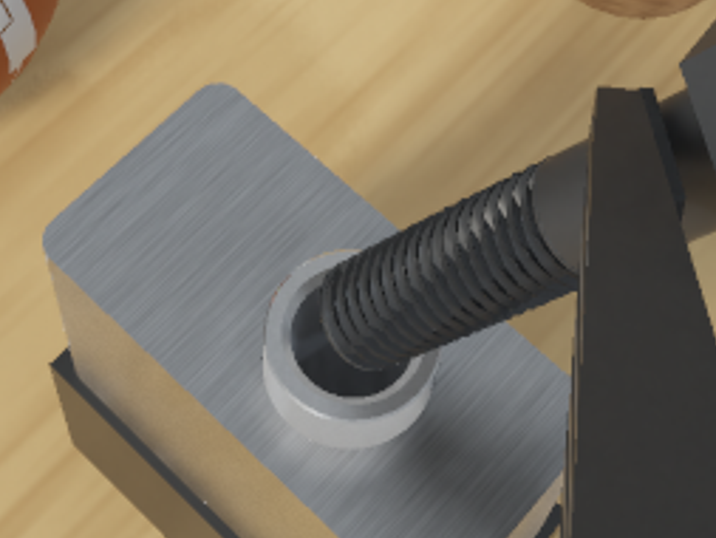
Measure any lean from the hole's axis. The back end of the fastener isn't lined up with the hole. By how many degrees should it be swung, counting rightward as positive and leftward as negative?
-34°
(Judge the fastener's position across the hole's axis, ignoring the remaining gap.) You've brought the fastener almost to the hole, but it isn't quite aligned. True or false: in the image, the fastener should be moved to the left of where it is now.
True
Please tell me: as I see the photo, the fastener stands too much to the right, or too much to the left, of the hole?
Too much to the right
